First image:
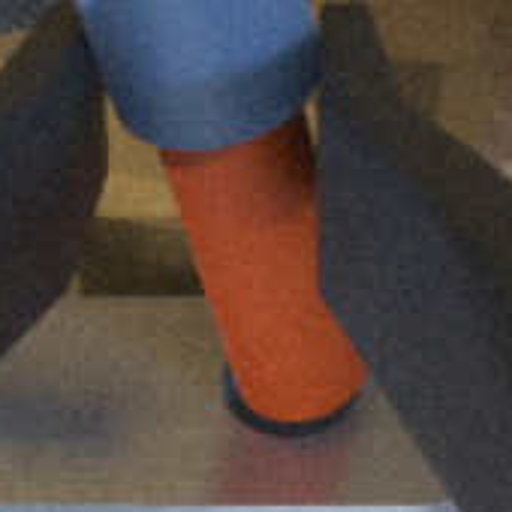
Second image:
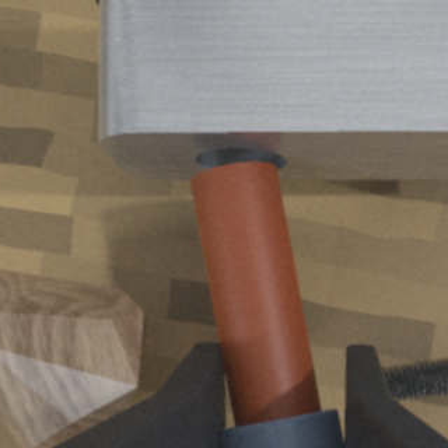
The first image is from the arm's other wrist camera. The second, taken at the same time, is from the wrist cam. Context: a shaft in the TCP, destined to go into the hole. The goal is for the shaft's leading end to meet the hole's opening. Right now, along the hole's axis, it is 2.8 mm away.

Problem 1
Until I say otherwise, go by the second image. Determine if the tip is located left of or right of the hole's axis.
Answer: left

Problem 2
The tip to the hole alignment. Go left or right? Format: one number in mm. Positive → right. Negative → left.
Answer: 1

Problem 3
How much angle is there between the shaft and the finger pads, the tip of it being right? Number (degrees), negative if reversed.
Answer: -11.3

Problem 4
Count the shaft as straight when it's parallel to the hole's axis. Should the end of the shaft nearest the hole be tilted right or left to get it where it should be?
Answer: right
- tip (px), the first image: [300, 367]
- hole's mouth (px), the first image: [290, 380]
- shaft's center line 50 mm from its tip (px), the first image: [211, 59]
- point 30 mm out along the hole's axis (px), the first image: [285, 210]
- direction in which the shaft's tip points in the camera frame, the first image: [0.19, 0.77, 0.61]
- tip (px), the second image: [233, 176]
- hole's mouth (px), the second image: [241, 161]
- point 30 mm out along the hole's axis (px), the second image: [241, 318]
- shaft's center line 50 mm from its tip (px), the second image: [281, 434]
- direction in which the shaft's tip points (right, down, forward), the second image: [-0.18, -0.98, 0.02]
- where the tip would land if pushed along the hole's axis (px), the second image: [233, 161]
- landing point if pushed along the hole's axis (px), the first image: [301, 381]
